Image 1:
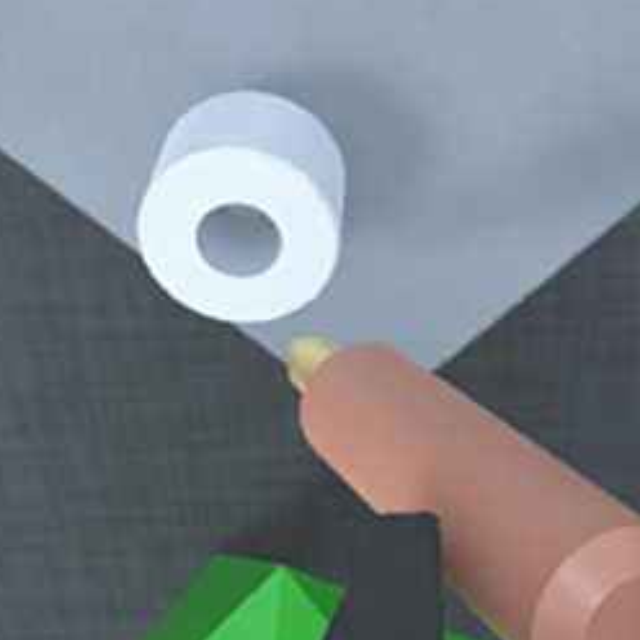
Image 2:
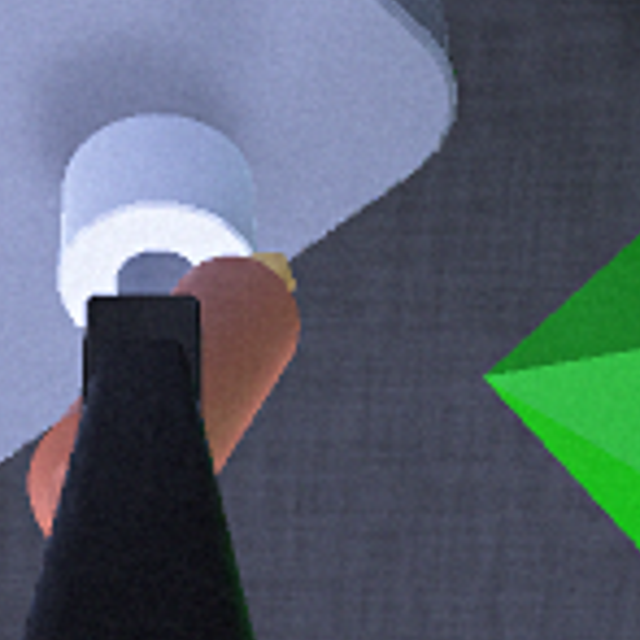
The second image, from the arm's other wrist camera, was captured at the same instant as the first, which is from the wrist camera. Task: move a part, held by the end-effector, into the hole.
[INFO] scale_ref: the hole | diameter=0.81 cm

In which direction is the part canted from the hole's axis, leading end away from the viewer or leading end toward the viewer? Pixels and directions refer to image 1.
away
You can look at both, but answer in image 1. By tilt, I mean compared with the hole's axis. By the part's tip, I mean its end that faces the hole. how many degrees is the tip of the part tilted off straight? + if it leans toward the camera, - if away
-22°
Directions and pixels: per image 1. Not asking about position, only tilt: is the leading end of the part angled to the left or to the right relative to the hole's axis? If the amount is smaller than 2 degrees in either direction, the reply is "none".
left
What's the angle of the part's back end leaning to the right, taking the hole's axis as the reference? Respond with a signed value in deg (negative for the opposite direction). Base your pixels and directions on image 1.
20
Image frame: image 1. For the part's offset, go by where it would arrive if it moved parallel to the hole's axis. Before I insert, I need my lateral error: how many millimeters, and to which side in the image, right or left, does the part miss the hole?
6 mm, right
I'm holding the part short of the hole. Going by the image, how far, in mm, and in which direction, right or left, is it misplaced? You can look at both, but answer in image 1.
6 mm, right
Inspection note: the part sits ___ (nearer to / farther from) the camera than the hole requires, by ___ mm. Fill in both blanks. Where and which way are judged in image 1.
Farther from, 10 mm
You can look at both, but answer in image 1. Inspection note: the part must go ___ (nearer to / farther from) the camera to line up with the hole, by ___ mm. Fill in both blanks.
Nearer to, 10 mm
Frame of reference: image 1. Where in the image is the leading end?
[288, 342]
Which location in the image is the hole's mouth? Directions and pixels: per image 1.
[238, 241]
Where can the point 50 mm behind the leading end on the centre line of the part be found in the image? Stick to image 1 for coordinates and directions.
[549, 560]
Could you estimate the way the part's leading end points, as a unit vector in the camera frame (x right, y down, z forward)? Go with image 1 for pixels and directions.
[-0.44, -0.26, 0.86]
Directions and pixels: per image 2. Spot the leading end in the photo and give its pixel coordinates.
[282, 257]
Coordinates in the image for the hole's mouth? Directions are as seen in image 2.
[158, 283]
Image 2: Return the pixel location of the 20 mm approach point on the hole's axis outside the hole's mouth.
[158, 448]
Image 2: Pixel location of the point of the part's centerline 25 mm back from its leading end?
[218, 341]
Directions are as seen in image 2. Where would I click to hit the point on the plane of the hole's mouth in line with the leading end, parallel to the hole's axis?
[281, 254]
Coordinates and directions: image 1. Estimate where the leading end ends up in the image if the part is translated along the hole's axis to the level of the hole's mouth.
[288, 340]
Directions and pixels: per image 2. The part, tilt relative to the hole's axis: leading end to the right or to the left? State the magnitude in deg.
right, 14 degrees
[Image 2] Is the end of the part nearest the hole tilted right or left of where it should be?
right
